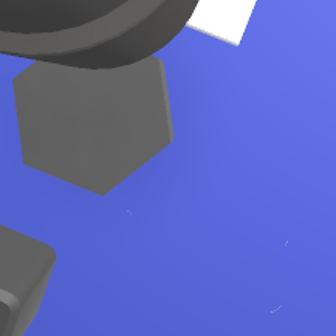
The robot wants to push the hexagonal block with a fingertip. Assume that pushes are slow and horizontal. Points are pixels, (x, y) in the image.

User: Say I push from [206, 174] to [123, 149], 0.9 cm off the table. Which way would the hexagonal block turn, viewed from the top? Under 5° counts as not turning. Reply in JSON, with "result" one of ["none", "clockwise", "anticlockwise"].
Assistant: {"result": "clockwise"}
